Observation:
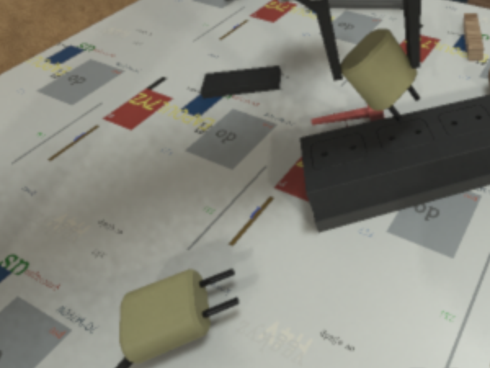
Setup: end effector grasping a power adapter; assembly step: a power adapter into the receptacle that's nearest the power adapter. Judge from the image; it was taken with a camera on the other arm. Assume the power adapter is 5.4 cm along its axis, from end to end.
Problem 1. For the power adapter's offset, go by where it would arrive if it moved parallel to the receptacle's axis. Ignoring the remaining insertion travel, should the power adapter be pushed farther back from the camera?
No.
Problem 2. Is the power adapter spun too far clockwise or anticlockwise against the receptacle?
anticlockwise
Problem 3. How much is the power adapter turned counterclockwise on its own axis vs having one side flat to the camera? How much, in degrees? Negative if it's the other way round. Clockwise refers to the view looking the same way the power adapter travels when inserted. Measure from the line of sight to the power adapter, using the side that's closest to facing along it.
21
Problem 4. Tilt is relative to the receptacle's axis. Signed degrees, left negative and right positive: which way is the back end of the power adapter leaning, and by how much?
-25°
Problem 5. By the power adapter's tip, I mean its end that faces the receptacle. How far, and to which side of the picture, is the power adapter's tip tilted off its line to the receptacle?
25° to the right
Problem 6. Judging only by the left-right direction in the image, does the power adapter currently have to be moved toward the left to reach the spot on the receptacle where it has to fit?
Yes
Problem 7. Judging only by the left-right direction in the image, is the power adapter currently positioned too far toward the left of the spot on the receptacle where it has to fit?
No
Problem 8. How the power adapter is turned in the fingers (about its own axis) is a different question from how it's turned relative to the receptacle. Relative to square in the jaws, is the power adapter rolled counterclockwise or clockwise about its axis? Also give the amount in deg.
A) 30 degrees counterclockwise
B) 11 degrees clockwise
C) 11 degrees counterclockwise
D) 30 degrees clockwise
A
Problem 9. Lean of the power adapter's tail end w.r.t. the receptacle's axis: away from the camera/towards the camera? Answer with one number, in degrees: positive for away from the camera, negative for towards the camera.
-2
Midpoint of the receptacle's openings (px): [404, 134]
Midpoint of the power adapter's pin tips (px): [409, 109]
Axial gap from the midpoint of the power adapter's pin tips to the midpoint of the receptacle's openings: 18.6 mm
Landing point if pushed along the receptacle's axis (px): [411, 130]
